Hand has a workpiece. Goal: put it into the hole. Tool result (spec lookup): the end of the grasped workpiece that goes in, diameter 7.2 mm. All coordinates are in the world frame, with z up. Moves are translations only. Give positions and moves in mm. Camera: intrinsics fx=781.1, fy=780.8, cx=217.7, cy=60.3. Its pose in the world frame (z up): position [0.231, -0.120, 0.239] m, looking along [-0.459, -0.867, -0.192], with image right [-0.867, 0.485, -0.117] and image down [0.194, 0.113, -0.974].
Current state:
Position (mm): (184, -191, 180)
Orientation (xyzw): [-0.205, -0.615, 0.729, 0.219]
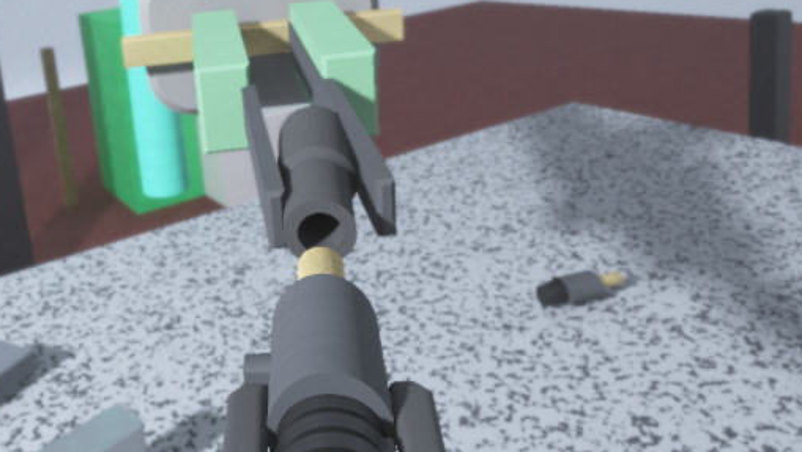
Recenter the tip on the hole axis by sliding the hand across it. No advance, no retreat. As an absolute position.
(184, -191, 180)
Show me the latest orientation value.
[-0.205, -0.615, 0.729, 0.219]
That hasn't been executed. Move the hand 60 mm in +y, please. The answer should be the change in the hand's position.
(0, 60, 0)
